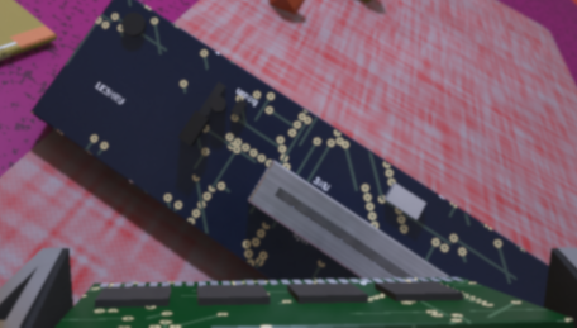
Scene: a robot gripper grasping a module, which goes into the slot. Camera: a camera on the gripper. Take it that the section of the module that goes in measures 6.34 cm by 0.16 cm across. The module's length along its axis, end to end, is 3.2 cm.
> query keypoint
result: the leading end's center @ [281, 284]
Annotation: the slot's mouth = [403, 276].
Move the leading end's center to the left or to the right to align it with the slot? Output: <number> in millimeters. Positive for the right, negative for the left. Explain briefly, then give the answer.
Leading end at [281, 284], slot at [403, 276]
Gap along the axis ≈ 25.9 mm
Pushed straight in, it lands at [275, 260]
Its miss has a component of 128.1 px to the left
Scale that way ≈ 4.68 px/mm
Offset = 128.1 / 4.68 = 27.4 mm
So: 27.4
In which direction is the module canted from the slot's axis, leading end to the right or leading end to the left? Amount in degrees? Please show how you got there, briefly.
Leading end at [281, 284]
20 mm back along its center line: [303, 310]
If it were straight, that would be at [289, 314]
The difference has a component of 14.6 px to the right
At about 7.21 px/mm, that's 14.6 / 7.21 = 2.0 mm
Its back end leans asin(2.0 / 20) = 6° that way, so its leading end points to the left
So: 6° left
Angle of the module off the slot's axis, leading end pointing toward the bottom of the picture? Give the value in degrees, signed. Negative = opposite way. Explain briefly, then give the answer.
Leading end at [281, 284]
20 mm back along its center line: [303, 310]
If it were straight, that would be at [289, 314]
The difference has a component of 4.2 px toward the top of the picture
At about 7.86 px/mm, that's 4.2 / 7.86 = 0.5 mm
Its back end leans asin(0.5 / 20) = 1° that way, so its leading end points toward the bottom of the picture
So: 1
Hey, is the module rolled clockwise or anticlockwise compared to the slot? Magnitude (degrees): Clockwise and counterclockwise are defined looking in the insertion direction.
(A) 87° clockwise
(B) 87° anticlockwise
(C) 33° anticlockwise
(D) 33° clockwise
C
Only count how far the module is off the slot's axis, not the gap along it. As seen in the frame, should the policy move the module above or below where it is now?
Below
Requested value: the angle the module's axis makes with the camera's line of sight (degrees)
13
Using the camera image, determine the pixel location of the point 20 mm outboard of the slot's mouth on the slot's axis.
[432, 297]
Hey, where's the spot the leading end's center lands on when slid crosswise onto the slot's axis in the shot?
[442, 305]
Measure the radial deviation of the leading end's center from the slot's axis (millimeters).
27.5
